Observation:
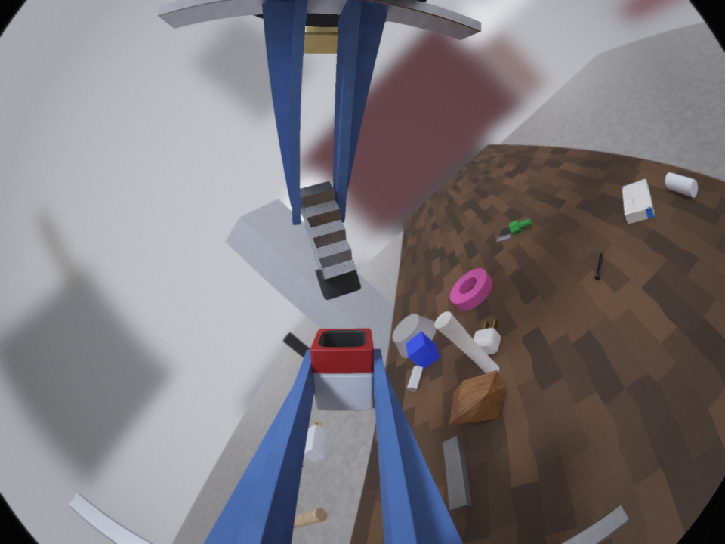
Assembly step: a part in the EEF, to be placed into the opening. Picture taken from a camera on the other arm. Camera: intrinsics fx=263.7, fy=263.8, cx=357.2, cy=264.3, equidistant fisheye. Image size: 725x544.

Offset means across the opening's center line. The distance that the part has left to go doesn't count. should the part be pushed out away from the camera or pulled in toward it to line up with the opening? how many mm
pulled in toward the camera, 8 mm

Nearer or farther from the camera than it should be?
farther

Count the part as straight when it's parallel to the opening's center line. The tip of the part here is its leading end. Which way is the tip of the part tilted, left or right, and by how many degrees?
Right, 15 degrees
